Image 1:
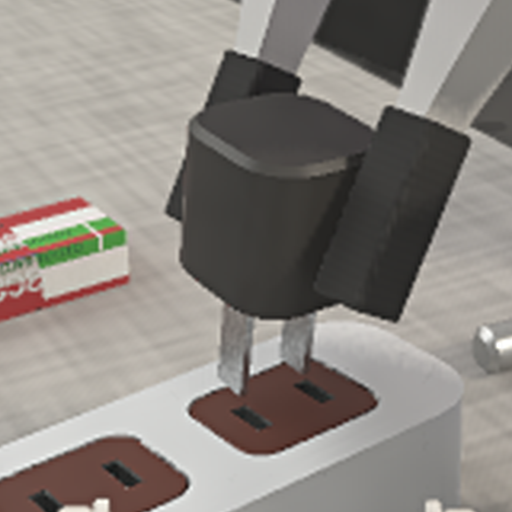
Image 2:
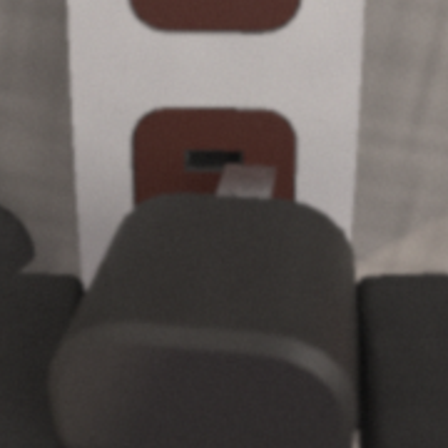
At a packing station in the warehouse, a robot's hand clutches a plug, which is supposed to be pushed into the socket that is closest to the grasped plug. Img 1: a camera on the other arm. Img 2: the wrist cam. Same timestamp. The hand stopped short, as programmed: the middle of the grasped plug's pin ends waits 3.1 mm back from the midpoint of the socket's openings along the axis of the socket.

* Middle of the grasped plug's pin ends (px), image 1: [263, 376]
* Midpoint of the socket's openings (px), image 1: [283, 404]
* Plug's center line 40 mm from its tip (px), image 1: [285, 153]
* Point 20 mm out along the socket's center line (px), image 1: [278, 294]
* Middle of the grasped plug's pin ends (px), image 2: [249, 212]
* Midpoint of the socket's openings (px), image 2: [213, 204]
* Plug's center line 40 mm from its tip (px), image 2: [205, 420]
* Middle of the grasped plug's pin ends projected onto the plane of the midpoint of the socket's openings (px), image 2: [249, 203]
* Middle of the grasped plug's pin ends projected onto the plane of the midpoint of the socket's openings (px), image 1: [264, 393]

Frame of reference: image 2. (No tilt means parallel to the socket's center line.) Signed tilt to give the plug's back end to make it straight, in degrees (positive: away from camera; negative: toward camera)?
-4°

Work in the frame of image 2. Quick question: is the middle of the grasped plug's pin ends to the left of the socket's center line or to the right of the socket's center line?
Right

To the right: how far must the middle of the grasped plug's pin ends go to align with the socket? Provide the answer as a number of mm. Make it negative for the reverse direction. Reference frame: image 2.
-4.8

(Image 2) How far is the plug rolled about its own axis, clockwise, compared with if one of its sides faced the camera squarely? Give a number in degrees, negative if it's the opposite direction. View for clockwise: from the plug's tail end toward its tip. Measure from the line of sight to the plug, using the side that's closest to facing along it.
-9

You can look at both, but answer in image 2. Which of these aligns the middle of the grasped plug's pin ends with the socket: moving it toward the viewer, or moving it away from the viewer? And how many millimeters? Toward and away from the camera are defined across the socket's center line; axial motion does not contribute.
Away, 0.3 mm

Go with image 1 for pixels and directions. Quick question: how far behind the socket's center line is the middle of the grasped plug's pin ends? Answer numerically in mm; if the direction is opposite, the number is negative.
3.8

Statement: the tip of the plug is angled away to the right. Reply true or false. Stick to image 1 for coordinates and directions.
false

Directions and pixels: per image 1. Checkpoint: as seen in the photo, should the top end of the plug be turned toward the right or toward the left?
left
